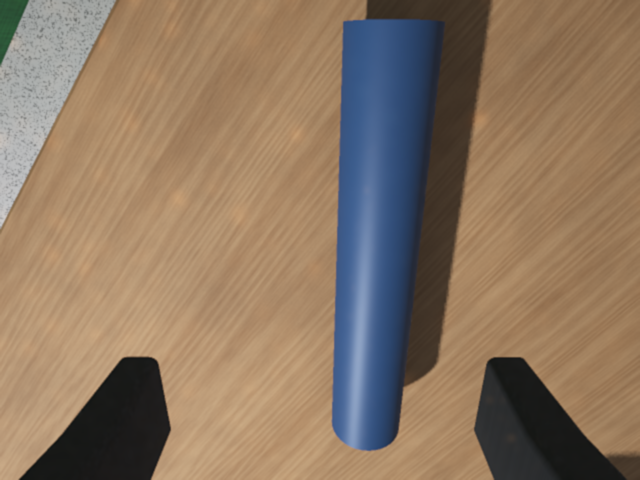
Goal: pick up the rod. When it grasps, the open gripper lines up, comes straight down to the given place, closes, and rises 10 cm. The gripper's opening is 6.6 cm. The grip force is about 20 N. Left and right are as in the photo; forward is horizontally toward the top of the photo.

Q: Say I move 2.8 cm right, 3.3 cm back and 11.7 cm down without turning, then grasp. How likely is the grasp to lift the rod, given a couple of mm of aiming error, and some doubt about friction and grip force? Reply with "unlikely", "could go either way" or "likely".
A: likely
